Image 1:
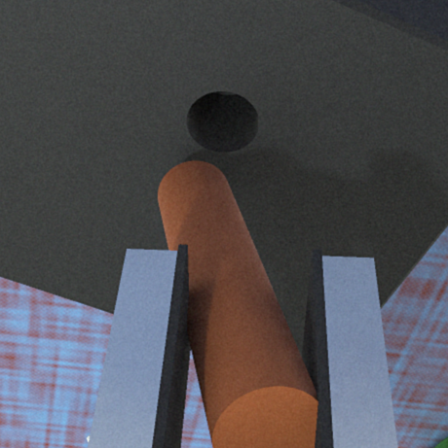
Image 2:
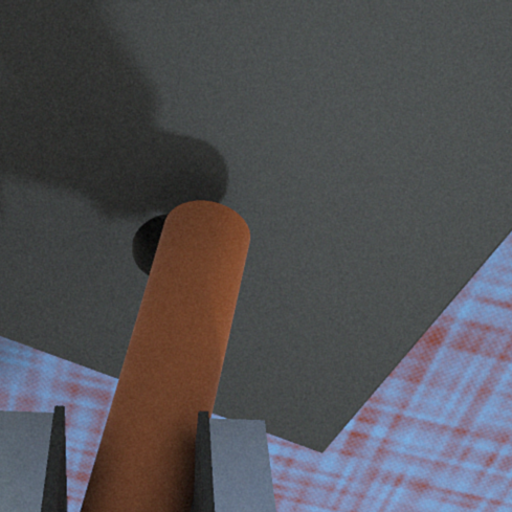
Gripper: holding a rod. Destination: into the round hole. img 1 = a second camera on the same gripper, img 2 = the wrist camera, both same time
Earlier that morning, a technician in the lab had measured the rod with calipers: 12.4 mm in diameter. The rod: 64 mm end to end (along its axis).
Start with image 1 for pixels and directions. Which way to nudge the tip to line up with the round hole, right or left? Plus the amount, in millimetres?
right, 3.7 mm
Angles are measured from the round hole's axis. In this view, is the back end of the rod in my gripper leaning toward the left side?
No
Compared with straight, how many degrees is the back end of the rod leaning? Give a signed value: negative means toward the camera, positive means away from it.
-16°
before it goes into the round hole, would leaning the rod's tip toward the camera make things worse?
no
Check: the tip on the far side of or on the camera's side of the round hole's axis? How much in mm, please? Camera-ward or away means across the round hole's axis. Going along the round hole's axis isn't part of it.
far side, 9.1 mm
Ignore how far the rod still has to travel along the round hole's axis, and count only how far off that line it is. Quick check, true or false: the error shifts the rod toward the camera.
False
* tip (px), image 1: (193, 194)
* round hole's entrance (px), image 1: (222, 122)
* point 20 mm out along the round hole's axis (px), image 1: (216, 193)
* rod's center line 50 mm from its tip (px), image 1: (246, 359)
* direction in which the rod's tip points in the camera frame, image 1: [-0.15, -0.42, 0.90]
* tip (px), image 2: (206, 232)
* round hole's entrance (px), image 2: (171, 248)
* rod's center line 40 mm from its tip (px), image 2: (145, 472)
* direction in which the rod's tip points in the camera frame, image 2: [0.25, -0.80, 0.55]
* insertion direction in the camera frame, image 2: [0.05, -0.65, 0.76]
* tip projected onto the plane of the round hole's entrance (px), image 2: (204, 200)
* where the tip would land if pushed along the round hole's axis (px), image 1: (197, 162)
